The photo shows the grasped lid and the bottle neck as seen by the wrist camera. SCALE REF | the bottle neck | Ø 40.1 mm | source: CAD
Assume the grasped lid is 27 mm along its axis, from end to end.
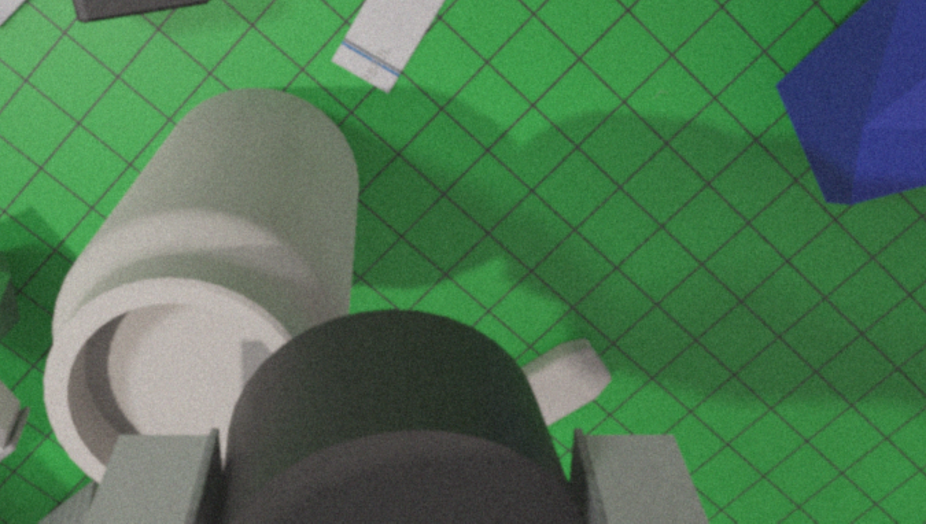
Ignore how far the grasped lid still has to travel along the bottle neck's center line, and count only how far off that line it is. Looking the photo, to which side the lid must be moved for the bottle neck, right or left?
Left
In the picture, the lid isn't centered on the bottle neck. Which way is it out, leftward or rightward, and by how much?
Rightward, 31 mm
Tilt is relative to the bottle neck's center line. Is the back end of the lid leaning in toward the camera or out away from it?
away
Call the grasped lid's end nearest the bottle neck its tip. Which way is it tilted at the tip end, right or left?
left
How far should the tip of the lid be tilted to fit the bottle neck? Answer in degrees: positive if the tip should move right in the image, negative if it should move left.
+5°
